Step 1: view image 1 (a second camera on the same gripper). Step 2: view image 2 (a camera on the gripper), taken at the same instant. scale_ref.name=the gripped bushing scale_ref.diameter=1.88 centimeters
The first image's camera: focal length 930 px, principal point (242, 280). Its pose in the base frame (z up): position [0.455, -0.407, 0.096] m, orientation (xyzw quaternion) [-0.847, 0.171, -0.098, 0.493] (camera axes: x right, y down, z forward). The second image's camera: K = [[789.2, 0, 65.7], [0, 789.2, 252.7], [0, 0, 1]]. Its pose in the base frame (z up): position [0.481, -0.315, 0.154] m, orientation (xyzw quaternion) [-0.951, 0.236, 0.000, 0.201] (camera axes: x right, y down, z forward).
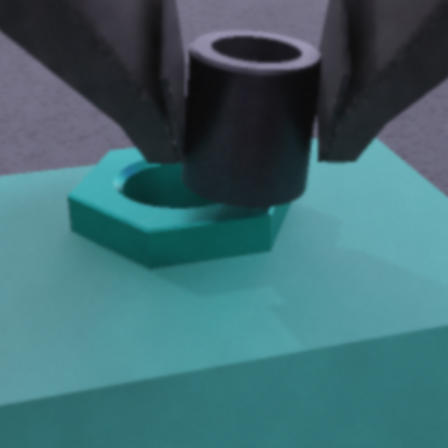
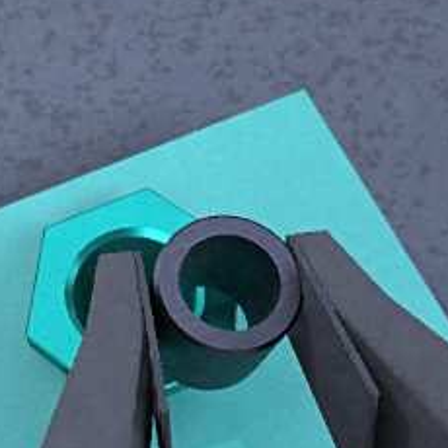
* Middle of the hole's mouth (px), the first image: (183, 179)
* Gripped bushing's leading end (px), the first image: (244, 180)
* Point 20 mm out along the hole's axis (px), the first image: (178, 55)
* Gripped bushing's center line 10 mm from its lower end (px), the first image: (250, 116)
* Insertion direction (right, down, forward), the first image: [0.00, 0.87, 0.49]
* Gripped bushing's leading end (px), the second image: (204, 327)
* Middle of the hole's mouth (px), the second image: (134, 290)
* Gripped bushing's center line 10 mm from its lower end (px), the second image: (215, 306)
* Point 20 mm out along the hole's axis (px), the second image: (131, 240)
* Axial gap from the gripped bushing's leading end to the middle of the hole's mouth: 3.4 mm
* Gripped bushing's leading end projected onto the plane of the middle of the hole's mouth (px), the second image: (203, 334)
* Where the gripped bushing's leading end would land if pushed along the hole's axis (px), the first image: (244, 200)
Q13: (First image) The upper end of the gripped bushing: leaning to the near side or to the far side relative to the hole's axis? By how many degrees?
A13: 0.9° to the near side
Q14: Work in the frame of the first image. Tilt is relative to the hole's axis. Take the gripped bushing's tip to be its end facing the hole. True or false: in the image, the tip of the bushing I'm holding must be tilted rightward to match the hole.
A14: True
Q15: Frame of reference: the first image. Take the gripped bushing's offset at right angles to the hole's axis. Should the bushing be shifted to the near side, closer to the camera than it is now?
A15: No
